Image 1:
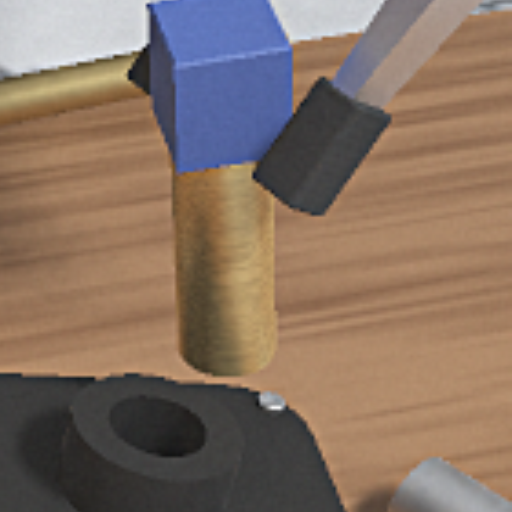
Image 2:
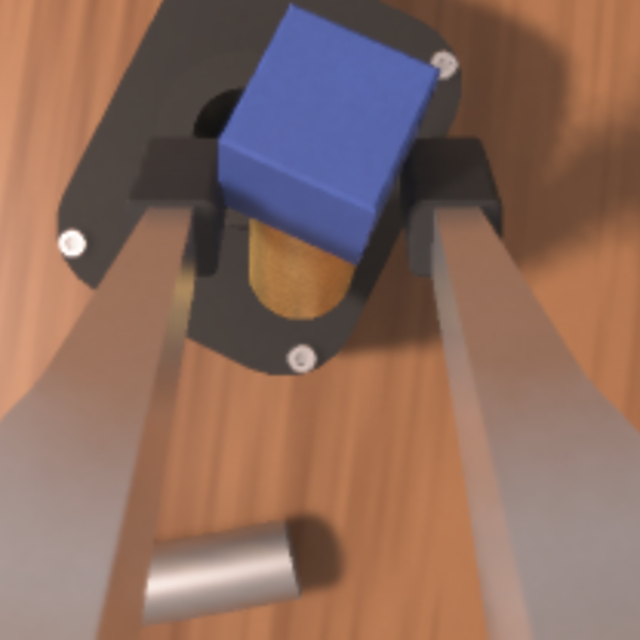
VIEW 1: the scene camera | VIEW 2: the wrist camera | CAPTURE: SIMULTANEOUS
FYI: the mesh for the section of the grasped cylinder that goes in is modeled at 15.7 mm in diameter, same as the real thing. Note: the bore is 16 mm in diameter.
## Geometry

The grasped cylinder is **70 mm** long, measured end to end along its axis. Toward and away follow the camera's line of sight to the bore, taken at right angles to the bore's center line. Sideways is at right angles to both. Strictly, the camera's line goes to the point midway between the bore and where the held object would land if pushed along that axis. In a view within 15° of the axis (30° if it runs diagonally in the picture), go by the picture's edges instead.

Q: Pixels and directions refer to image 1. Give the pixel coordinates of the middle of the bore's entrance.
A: (157,426)
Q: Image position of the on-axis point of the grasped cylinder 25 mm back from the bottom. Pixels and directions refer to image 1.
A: (223,236)
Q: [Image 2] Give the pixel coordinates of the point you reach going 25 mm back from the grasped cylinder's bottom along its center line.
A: (309,223)
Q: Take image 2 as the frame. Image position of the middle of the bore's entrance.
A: (242,138)
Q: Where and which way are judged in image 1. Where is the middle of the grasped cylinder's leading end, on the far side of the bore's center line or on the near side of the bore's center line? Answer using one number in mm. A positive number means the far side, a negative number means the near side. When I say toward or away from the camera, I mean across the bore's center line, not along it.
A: 21.5
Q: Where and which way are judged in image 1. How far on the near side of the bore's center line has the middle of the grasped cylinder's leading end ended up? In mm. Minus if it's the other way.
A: -21.5
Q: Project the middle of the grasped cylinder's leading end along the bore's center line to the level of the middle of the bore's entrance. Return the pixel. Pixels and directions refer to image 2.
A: (300,269)
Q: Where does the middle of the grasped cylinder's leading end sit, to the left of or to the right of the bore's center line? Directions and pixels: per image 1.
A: Right
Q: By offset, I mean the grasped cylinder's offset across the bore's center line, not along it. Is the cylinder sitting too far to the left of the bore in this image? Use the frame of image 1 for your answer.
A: No
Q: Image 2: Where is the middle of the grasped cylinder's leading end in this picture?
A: (300,269)
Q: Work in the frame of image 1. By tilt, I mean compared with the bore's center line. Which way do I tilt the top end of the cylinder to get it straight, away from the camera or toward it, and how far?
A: Away from the camera, 9 degrees
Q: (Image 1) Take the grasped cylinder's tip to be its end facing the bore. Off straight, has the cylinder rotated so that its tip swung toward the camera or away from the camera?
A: Away from the camera
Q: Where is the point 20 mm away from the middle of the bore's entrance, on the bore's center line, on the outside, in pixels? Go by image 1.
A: (183,332)
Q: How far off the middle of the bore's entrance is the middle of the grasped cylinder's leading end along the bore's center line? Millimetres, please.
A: 4.5 mm
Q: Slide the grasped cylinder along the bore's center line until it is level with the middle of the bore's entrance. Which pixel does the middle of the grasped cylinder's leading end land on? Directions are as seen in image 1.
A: (220,366)
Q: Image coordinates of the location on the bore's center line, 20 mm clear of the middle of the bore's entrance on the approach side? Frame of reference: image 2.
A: (235,124)
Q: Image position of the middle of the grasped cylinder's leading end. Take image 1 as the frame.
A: (226,345)
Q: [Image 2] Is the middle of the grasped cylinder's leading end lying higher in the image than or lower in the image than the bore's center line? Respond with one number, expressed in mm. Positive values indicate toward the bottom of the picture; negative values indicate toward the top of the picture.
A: 20.7
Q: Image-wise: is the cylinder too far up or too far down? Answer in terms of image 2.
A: Too far down
